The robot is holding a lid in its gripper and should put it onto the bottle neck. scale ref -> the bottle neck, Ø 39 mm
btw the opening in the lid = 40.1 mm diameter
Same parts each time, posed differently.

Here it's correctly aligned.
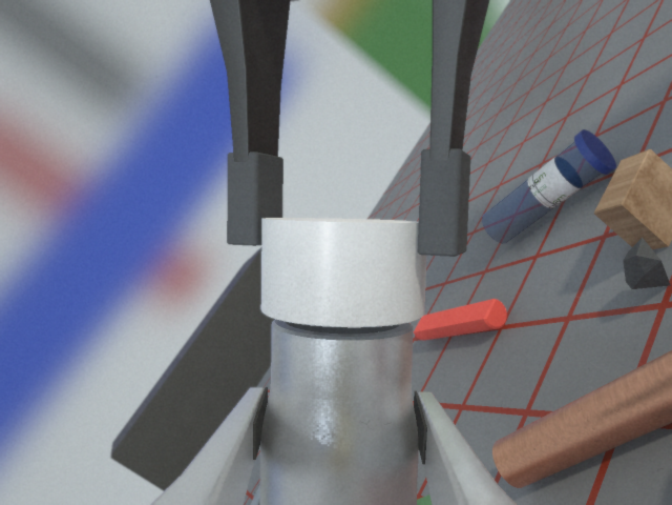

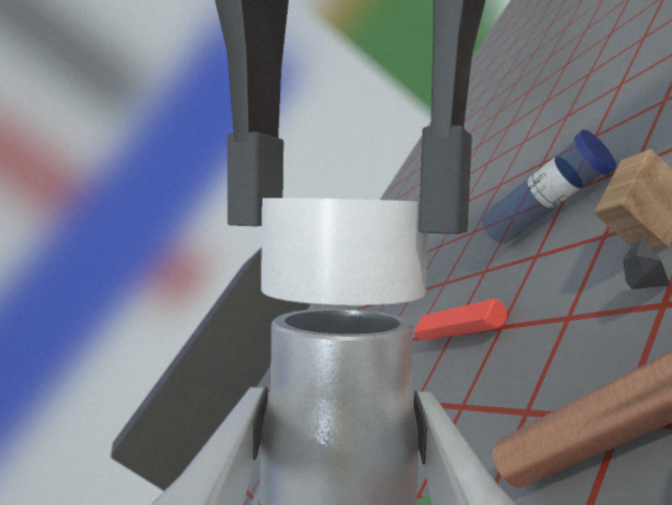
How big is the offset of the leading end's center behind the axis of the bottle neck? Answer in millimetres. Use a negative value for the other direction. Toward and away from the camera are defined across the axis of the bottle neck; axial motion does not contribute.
-0.1

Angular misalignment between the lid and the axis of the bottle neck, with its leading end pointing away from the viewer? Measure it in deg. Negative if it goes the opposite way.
0
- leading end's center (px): [343, 291]
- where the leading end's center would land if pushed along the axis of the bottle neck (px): [342, 321]
